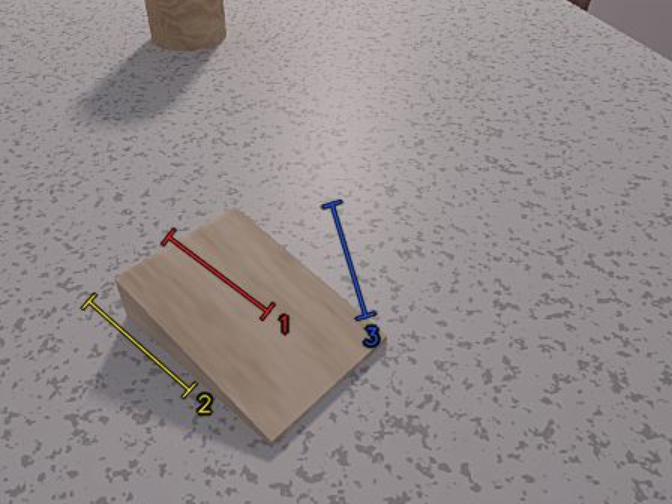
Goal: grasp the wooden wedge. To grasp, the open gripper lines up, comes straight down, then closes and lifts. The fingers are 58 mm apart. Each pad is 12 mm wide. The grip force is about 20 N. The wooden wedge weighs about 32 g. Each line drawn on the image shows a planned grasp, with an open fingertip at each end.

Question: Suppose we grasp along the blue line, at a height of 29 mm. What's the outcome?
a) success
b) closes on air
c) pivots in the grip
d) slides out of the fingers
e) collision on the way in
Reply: b
